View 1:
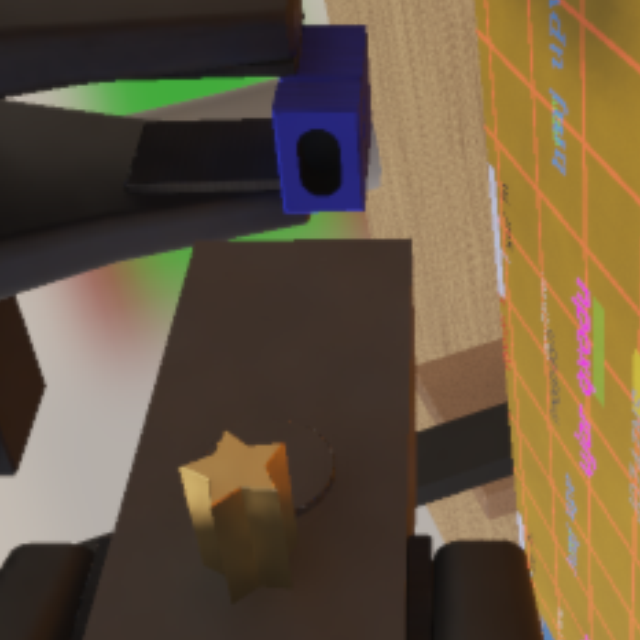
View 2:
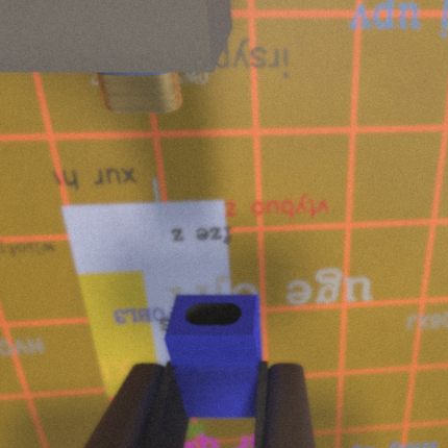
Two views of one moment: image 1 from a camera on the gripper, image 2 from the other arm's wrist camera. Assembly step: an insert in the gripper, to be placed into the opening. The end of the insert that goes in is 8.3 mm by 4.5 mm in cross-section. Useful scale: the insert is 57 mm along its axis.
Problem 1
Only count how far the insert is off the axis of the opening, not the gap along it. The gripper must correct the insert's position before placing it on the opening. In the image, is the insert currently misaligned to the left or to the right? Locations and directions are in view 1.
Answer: To the right

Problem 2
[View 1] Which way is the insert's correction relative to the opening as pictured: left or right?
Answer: Left

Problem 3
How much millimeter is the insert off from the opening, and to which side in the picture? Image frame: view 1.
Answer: 1.5 mm to the right

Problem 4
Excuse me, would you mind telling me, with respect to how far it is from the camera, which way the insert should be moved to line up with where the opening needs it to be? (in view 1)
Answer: Farther from the camera

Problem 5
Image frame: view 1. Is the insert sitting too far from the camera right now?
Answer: No

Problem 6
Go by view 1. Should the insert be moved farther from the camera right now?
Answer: Yes
